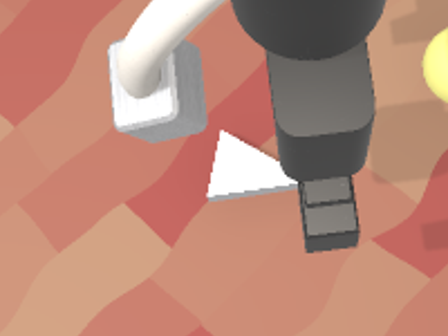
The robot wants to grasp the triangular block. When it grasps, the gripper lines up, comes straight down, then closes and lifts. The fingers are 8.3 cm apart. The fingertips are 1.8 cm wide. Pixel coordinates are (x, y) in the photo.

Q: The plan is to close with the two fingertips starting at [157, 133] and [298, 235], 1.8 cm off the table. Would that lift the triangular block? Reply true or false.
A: false
